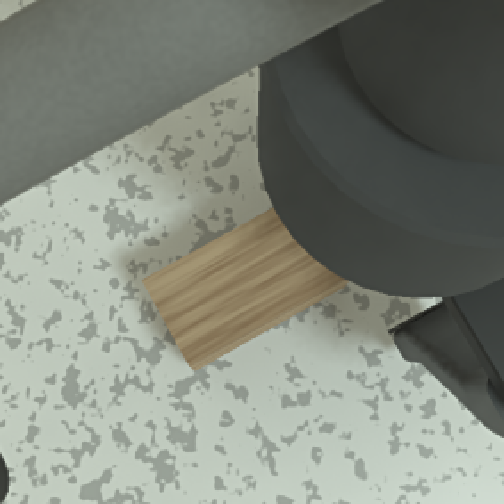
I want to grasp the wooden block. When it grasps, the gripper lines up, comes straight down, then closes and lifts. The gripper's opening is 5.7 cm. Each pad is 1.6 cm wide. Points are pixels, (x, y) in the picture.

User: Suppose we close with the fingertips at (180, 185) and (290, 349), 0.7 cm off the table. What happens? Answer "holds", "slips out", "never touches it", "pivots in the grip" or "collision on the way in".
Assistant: holds
